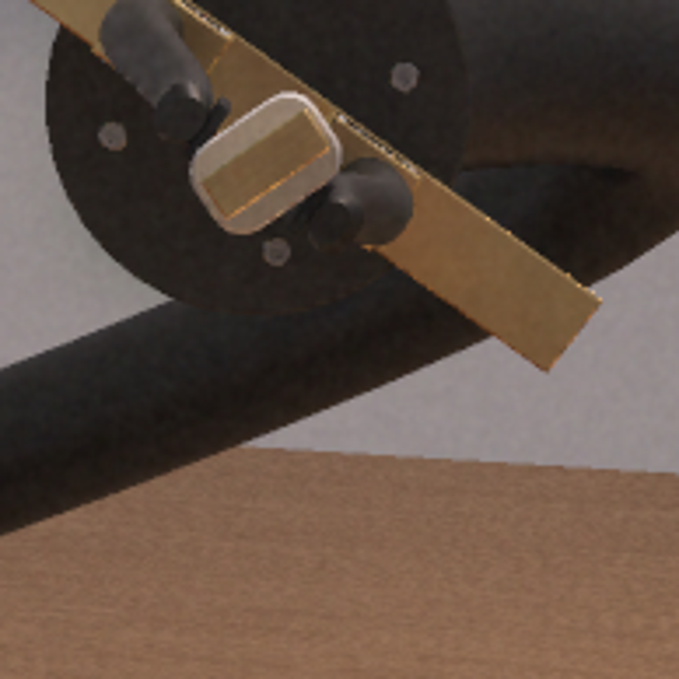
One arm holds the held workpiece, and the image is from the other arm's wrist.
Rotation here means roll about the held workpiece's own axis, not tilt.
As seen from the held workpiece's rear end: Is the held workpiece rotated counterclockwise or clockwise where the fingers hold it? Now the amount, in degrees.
counterclockwise, 20°

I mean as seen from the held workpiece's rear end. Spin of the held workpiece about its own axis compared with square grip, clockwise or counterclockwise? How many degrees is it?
counterclockwise, 20°

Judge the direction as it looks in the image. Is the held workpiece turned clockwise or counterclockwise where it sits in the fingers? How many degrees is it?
clockwise, 20°

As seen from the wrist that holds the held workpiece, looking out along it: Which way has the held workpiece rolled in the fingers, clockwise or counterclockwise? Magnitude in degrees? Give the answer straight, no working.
counterclockwise, 20°
